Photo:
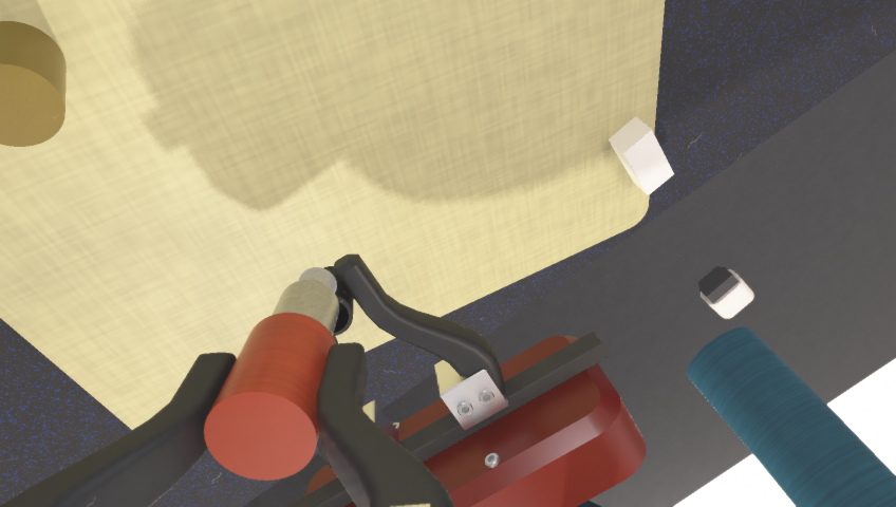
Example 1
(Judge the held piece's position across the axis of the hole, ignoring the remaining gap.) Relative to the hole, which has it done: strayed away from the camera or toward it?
toward
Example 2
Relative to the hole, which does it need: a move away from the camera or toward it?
away
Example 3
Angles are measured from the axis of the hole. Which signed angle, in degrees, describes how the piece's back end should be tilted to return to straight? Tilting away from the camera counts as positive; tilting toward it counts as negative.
-4.2°
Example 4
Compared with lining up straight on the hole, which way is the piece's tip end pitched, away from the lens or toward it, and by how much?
Toward the lens, 4.2°
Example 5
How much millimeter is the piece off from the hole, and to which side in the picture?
4.6 mm to the left
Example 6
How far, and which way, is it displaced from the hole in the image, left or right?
4.6 mm left
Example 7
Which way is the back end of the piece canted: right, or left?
It's canted left.
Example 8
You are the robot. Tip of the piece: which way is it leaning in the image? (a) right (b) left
a
